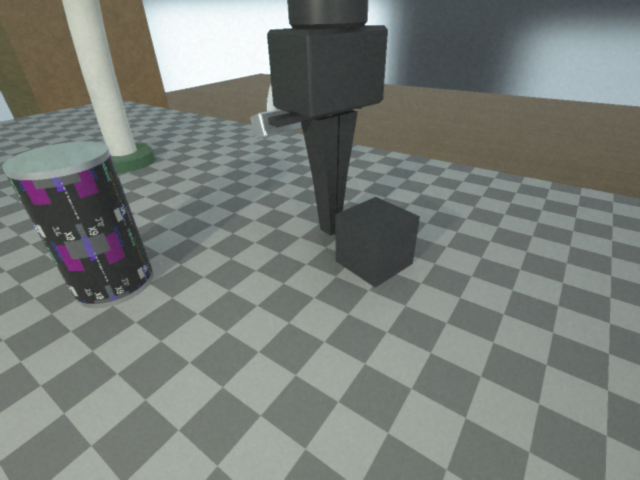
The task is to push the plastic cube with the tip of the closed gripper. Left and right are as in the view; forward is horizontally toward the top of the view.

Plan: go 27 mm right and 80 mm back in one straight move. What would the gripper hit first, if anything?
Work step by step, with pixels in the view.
Path of the gripper's tip: (330, 231) to (363, 278)
Height above the table: 6 mm to 6 mm
After 30 mm, a finger hits the plastic cube at (347, 209).
Answer: The plastic cube
